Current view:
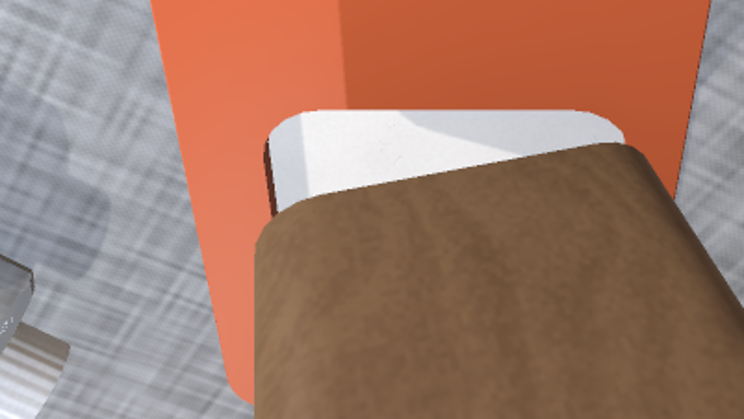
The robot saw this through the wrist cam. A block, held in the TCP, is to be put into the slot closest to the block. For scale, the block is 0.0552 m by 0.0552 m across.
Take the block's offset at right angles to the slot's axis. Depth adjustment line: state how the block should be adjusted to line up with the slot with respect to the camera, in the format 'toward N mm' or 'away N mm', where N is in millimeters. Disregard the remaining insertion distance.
away 4.5 mm

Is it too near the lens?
Yes

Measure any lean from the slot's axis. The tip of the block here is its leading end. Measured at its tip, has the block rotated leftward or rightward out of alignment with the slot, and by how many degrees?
Leftward, 13°

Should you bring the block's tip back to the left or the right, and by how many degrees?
The right, 13°

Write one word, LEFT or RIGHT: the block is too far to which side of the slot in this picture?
RIGHT

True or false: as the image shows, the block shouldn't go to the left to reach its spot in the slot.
False
